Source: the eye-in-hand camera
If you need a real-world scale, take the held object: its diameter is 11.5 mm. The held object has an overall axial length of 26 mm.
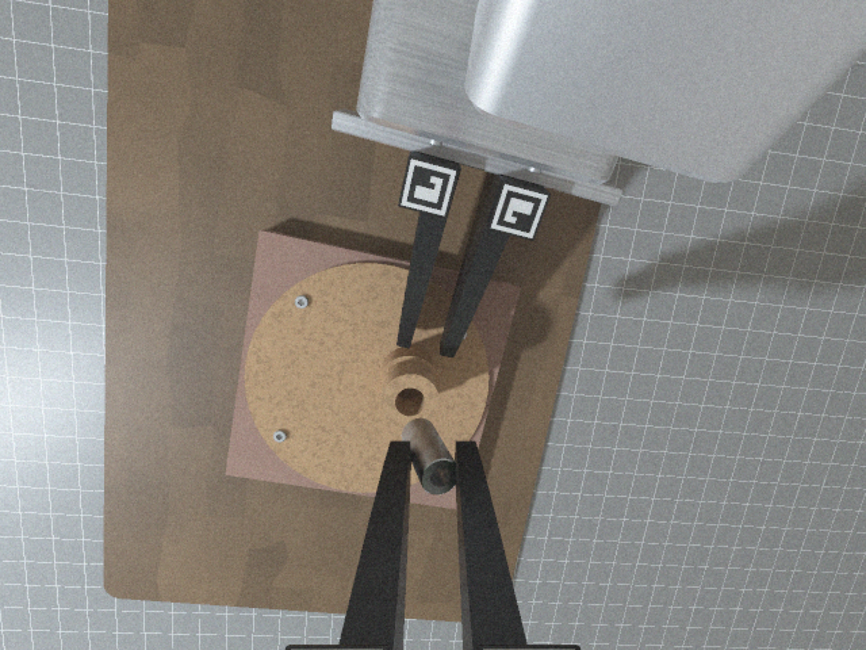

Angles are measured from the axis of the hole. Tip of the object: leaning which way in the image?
Left
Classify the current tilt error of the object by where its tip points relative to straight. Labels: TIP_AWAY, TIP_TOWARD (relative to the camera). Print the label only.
TIP_TOWARD
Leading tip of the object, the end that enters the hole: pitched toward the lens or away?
Toward the lens
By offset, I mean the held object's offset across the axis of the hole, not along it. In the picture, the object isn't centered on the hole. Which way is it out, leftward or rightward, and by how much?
Rightward, 2.0 mm
